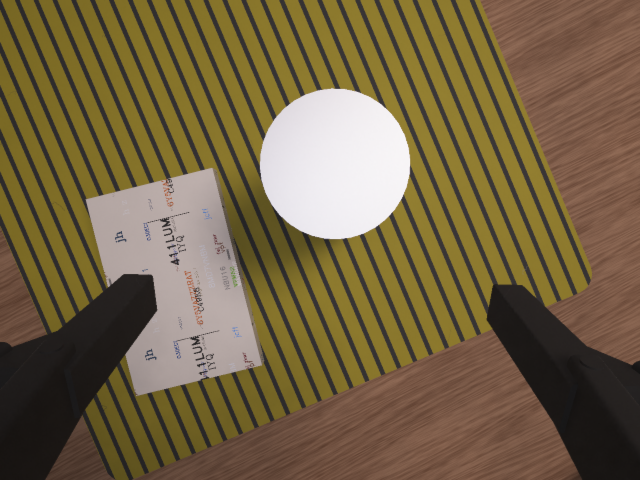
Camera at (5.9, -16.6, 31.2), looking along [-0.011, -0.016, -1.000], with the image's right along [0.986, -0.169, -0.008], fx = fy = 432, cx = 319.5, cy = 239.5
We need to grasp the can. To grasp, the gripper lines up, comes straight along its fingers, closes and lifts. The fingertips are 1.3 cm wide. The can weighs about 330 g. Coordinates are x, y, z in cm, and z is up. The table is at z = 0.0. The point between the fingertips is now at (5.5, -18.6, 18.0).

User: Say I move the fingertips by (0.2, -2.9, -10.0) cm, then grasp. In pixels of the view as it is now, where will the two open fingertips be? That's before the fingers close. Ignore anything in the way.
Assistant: (240, 319) and (431, 324)

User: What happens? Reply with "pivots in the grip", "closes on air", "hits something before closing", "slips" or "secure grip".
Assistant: closes on air
